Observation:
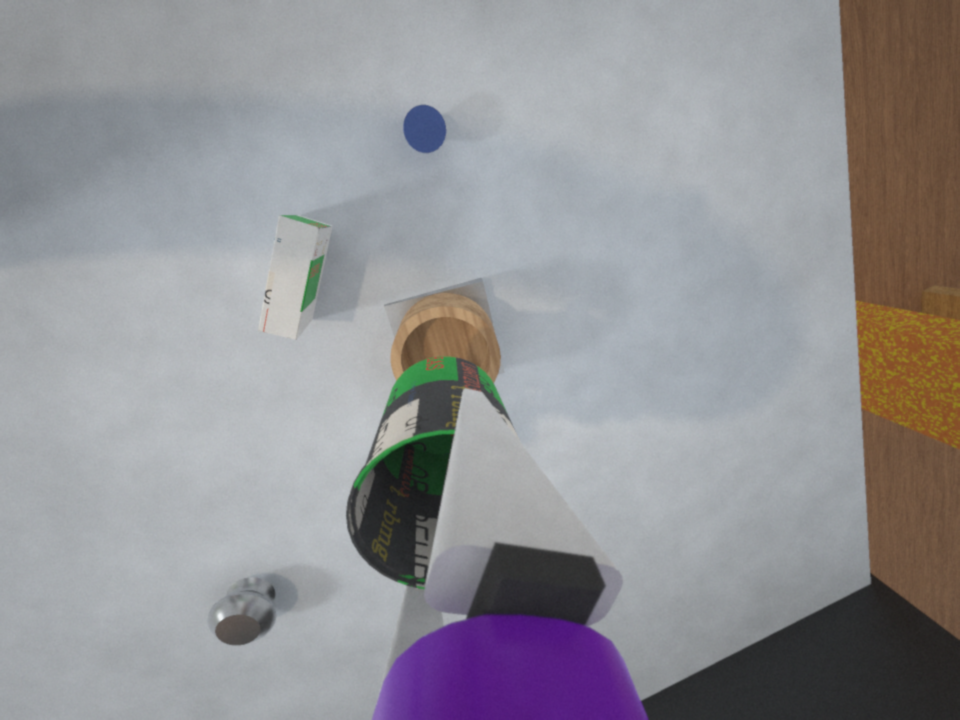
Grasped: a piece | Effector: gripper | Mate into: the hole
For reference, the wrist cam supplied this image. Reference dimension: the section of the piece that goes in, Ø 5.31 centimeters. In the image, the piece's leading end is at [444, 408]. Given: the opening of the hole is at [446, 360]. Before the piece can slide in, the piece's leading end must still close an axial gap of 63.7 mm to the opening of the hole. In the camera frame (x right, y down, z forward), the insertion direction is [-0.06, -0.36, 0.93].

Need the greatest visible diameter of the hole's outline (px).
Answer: 90 px
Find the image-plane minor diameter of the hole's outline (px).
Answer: 83 px
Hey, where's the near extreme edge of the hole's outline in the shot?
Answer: [447, 317]
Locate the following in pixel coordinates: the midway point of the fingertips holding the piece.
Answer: [446, 476]
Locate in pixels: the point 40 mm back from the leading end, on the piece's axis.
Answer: [446, 456]
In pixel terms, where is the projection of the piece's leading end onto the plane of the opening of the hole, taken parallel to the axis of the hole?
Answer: [446, 360]
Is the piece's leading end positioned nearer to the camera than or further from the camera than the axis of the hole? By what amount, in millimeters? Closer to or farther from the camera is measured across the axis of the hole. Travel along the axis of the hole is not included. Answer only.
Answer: 0.0 mm
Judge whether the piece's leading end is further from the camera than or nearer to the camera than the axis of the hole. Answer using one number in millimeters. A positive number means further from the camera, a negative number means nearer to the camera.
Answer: 0.0
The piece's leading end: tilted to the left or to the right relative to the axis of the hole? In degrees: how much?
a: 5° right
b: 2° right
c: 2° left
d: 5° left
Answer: c
